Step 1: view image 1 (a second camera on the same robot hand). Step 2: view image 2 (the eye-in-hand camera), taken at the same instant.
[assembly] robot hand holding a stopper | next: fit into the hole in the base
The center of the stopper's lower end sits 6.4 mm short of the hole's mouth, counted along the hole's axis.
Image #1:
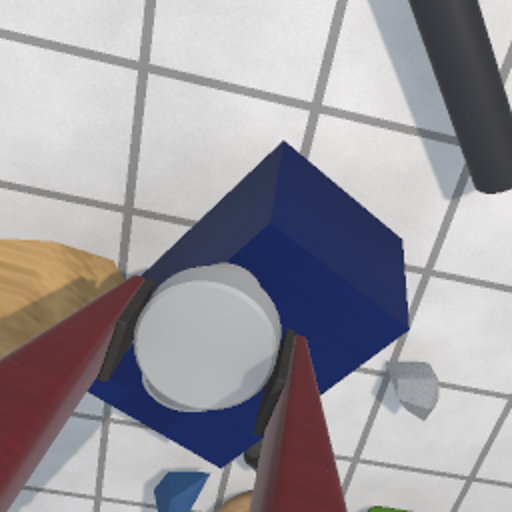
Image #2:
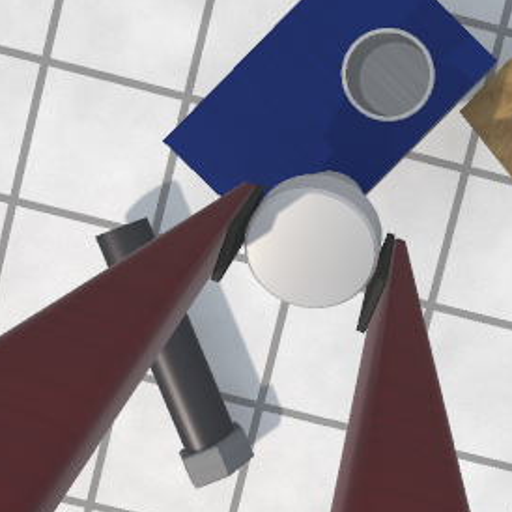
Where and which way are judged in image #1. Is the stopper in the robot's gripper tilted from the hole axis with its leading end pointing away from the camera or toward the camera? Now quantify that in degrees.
Away, 16°
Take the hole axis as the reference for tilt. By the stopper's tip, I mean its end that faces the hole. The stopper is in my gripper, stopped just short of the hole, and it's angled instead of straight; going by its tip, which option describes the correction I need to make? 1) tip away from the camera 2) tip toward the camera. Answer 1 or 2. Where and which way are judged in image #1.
2
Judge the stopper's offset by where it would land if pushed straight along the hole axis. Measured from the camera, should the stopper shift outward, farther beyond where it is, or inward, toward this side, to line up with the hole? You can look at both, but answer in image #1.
Outward
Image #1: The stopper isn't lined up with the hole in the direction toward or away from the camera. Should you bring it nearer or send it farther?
Farther
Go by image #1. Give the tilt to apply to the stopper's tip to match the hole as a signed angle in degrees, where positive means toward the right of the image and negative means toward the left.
-5°
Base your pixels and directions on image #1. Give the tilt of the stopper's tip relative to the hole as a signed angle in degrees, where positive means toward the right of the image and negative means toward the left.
+5°
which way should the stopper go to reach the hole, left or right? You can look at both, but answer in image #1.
left
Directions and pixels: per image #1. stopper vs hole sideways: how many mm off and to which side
5.6 mm, right
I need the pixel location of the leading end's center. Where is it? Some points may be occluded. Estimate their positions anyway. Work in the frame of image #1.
(225, 297)
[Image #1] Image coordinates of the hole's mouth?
(187, 381)
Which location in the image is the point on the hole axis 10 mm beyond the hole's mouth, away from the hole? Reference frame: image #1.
(181, 404)
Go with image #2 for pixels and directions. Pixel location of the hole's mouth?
(387, 74)
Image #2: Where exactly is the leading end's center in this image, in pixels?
(330, 203)
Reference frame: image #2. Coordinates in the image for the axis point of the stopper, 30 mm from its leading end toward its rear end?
(312, 247)
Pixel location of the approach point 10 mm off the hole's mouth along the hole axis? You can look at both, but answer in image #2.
(384, 72)
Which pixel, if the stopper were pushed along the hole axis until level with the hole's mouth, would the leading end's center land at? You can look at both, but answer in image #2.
(334, 201)
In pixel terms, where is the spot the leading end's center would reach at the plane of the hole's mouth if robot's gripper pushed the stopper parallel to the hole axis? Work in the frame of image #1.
(228, 284)
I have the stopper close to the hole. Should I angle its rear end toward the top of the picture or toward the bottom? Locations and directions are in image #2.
Top
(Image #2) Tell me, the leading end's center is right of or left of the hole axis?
Left
